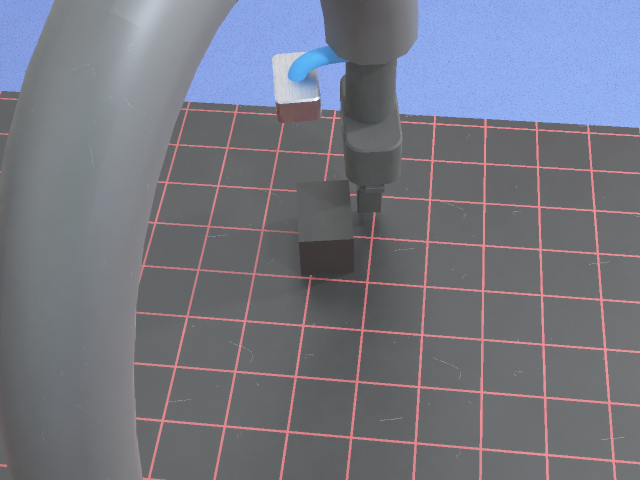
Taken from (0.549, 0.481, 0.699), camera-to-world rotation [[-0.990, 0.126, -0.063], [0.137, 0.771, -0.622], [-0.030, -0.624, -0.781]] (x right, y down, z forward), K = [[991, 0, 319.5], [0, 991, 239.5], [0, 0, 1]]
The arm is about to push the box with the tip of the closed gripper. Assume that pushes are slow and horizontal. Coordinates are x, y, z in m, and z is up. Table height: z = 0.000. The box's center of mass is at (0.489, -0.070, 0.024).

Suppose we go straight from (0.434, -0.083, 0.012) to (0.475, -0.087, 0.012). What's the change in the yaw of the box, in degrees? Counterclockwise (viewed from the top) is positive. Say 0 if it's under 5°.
21
